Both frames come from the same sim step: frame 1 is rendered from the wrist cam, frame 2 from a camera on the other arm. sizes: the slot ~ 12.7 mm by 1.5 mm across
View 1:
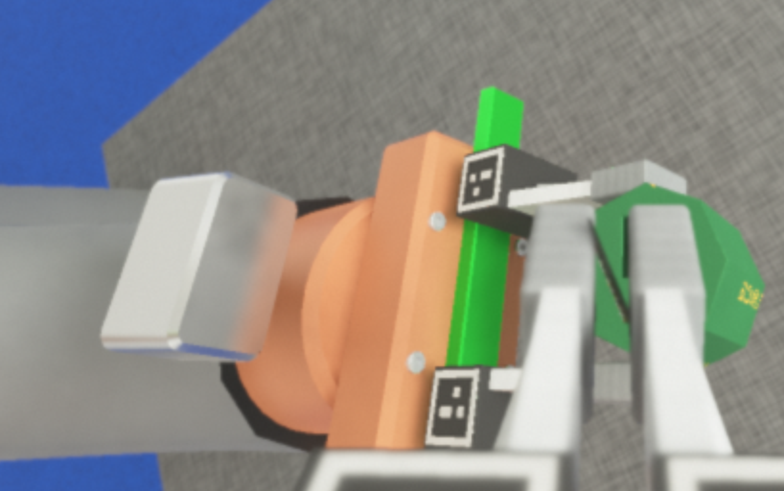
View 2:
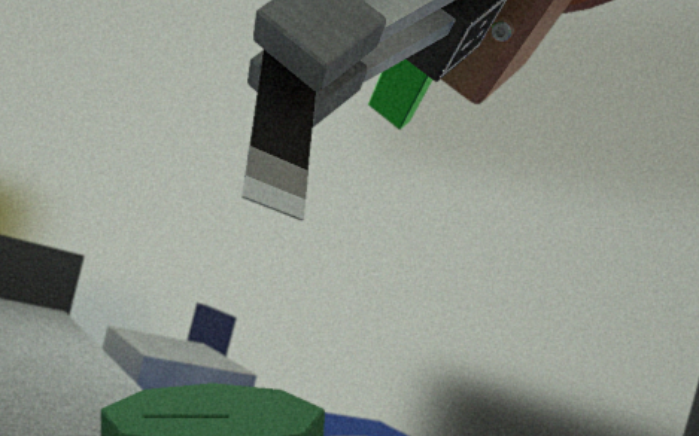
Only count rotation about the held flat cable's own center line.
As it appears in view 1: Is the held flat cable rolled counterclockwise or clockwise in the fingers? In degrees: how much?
Counterclockwise, 24°
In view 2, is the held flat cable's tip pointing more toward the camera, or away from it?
Toward
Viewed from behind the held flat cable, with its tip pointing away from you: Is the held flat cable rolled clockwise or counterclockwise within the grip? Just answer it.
Counterclockwise
